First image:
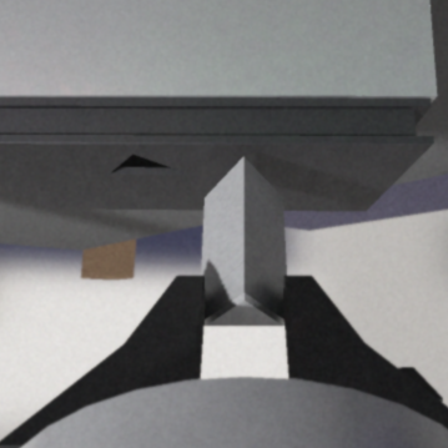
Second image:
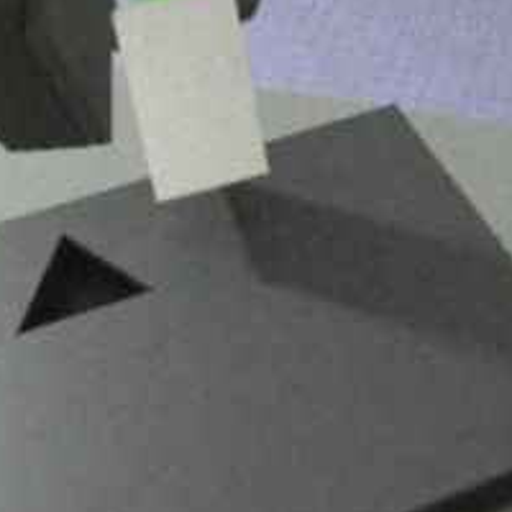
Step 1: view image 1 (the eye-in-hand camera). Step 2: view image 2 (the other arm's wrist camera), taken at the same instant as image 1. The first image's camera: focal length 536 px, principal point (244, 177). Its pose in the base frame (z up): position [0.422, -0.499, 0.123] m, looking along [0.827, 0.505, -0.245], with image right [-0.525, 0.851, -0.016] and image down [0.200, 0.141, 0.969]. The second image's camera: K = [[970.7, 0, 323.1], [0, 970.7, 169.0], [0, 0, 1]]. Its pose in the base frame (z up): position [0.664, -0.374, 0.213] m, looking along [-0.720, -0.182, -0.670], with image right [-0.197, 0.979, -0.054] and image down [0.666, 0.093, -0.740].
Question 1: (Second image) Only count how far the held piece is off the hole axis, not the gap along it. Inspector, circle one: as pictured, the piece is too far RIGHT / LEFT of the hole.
Right
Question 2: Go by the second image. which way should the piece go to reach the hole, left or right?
left
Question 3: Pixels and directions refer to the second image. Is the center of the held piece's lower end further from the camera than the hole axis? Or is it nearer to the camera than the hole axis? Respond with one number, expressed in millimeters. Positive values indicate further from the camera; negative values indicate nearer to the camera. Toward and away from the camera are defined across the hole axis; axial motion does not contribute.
11.7
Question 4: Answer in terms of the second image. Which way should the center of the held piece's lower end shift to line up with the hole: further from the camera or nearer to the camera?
Nearer
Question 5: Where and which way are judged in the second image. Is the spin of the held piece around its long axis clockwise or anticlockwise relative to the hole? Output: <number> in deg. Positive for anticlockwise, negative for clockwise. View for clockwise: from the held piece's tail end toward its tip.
-2
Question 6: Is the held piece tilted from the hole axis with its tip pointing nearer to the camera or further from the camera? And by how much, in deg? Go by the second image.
Nearer, 21 degrees
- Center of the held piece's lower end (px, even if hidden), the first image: (243, 182)
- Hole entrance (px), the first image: (144, 168)
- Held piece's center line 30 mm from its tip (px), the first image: (244, 290)
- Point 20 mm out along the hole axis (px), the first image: (140, 239)
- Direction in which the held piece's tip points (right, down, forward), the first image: [0.00, -0.82, 0.58]
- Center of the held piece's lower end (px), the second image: (207, 180)
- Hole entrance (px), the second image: (77, 284)
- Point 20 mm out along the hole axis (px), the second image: (50, 204)
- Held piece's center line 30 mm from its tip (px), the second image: (174, 26)
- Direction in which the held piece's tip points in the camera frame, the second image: [0.16, 0.92, 0.37]
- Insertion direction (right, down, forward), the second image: [0.05, 0.74, 0.67]
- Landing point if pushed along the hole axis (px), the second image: (212, 203)
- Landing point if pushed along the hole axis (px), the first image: (244, 159)
